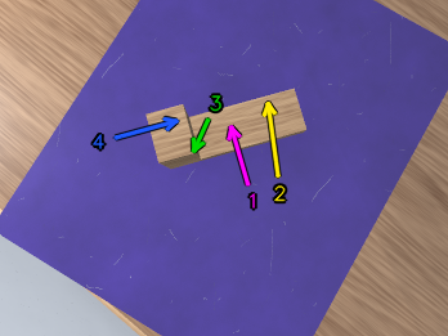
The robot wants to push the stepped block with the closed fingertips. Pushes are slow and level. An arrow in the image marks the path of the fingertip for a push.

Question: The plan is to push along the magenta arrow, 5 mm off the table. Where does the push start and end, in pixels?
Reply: From (247, 184) to (231, 127)

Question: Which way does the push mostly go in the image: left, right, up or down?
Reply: up

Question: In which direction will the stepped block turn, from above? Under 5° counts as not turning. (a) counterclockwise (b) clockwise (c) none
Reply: a
